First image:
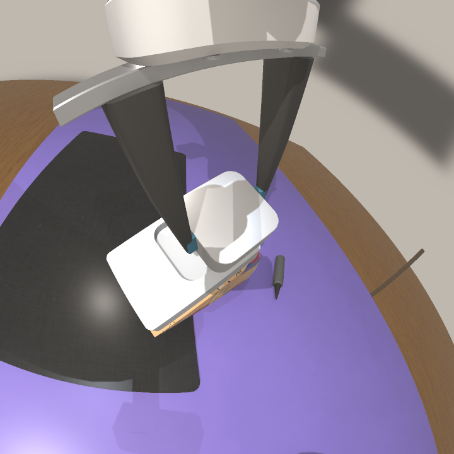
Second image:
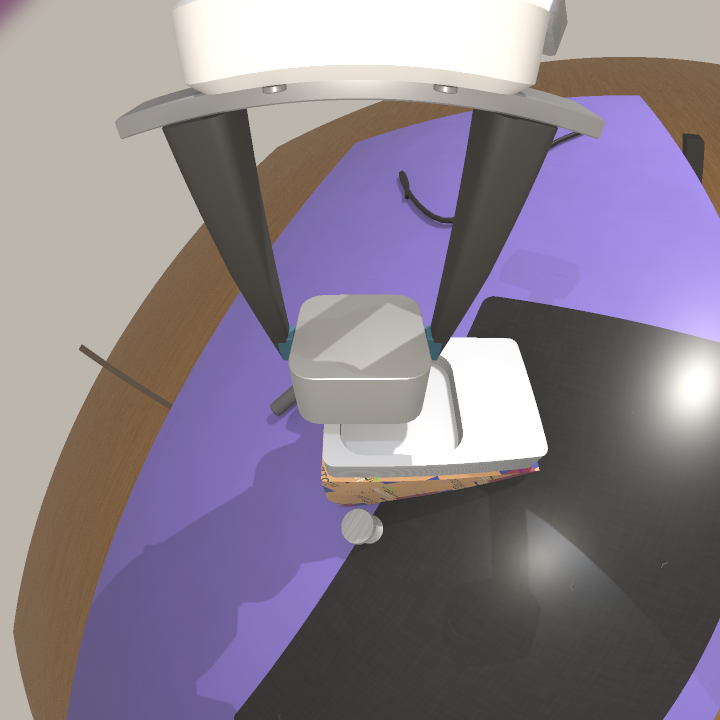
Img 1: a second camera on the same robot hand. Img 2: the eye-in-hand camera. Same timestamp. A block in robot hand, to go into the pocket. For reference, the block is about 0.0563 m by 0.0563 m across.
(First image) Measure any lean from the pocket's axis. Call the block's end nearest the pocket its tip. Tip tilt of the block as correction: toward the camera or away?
As correction, the tip should be tilted 7° toward the camera.

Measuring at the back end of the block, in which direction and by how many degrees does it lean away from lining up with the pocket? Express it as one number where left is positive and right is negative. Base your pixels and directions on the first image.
-5°

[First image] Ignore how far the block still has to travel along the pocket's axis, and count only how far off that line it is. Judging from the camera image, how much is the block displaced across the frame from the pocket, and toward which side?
21.3 mm toward the right

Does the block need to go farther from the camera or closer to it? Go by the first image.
Closer to the camera, by 3.5 mm.

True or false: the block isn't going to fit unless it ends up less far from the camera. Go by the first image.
True

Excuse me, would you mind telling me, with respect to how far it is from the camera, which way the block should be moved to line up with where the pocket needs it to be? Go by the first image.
Nearer the camera
